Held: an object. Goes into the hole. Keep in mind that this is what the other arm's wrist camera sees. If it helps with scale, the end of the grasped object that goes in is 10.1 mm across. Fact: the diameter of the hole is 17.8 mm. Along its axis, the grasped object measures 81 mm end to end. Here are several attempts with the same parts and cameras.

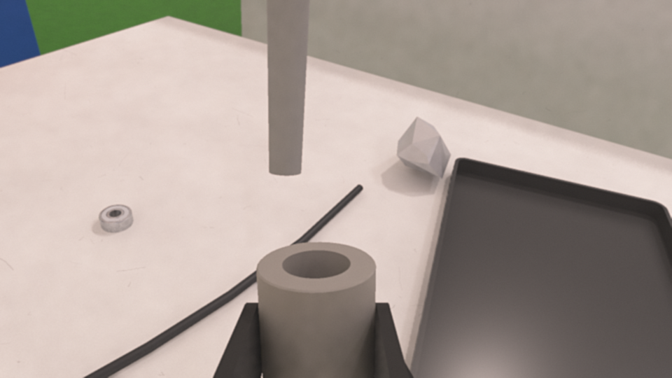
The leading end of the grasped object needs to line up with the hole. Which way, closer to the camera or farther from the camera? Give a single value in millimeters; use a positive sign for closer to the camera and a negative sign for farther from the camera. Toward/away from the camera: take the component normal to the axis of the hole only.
+2.0
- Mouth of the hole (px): (316, 263)
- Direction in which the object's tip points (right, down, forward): [-0.04, 0.97, 0.24]
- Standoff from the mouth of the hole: 24.0 mm

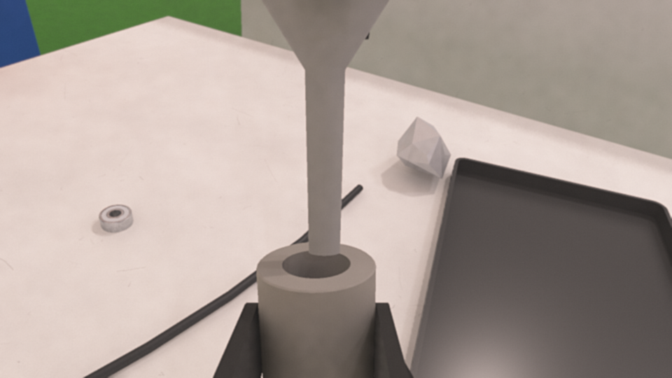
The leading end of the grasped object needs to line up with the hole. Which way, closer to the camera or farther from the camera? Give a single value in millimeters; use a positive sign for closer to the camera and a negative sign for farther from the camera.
-0.1
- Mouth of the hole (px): (316, 263)
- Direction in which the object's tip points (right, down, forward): [-0.01, 0.99, 0.10]
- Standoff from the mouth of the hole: 3.2 mm

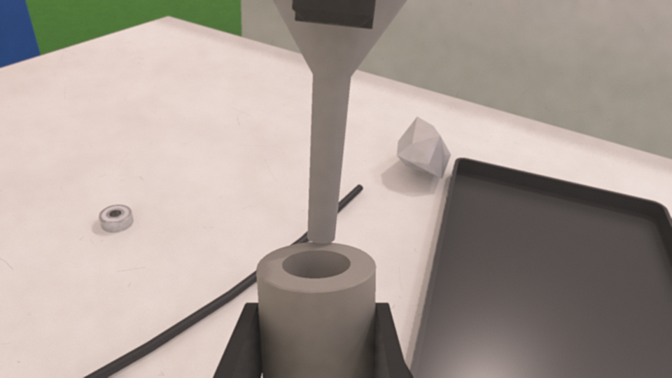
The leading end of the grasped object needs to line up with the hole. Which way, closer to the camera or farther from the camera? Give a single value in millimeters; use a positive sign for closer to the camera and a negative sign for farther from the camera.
+15.3
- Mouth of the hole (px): (316, 263)
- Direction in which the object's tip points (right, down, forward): [-0.07, 0.95, 0.30]
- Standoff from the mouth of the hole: 1.1 mm

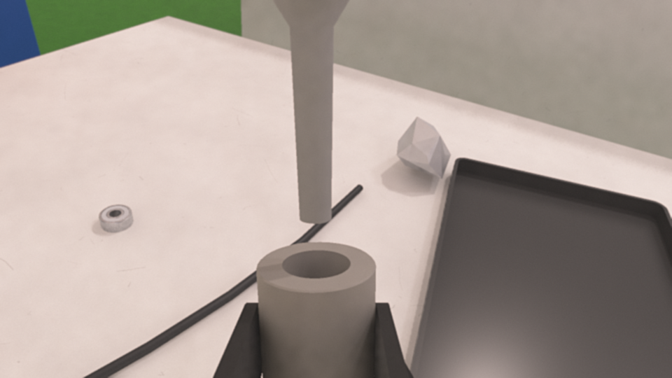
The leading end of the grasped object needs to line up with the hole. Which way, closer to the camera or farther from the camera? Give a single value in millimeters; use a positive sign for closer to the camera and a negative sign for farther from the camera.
0.0
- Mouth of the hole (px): (316, 263)
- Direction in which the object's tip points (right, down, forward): [0.01, 0.96, 0.27]
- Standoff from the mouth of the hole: 12.3 mm

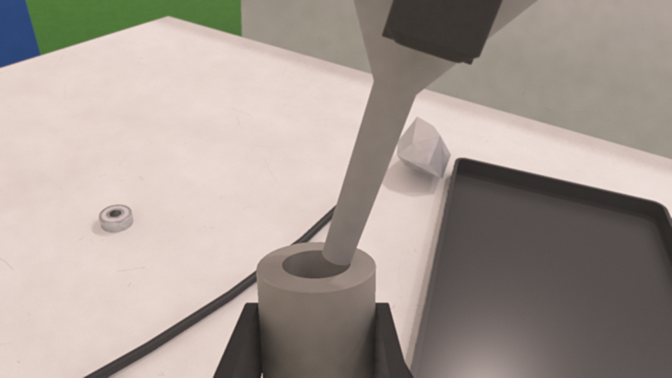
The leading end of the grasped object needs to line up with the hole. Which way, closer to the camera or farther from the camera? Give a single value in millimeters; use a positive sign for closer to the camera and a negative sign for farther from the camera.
+1.1
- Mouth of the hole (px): (316, 263)
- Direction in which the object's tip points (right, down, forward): [-0.28, 0.87, 0.39]
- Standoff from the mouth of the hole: 1.5 mm

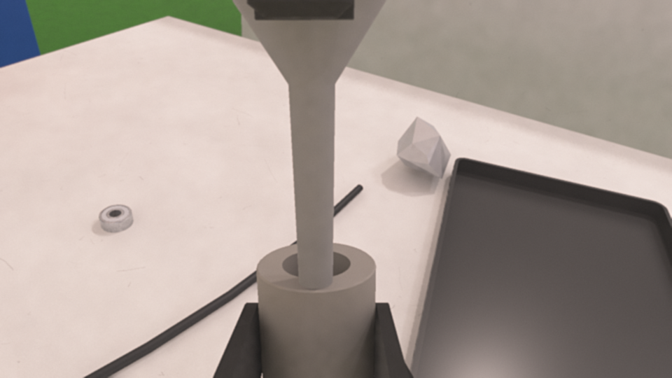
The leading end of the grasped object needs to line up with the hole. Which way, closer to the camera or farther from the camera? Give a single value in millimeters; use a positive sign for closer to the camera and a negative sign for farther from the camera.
-10.5
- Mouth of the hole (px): (316, 263)
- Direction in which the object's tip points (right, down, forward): [0.01, 0.96, 0.27]
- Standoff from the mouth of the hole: 0.1 mm

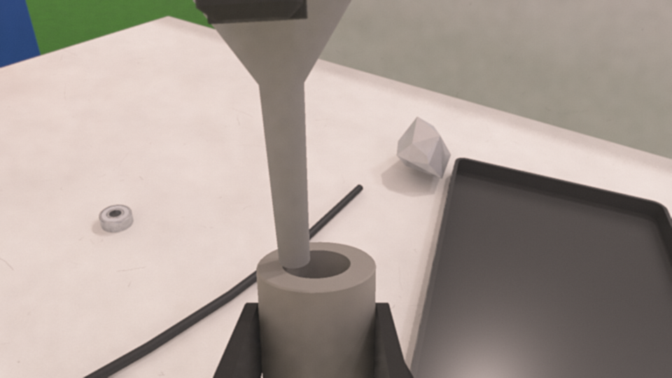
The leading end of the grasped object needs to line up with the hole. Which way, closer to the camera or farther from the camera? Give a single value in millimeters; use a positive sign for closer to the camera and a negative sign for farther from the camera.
+1.0
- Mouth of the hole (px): (316, 263)
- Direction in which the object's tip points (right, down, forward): [0.03, 0.91, 0.42]
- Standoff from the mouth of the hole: 0.8 mm

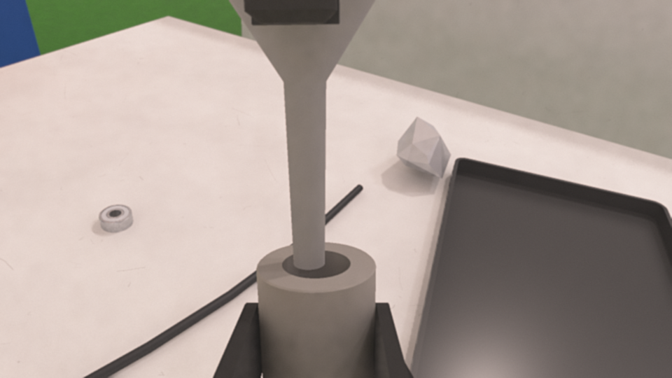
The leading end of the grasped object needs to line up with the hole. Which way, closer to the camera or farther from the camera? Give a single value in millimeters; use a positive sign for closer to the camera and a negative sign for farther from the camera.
-0.1
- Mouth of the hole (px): (316, 263)
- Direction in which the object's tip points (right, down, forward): [0.01, 0.96, 0.27]
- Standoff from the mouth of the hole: 0.1 mm
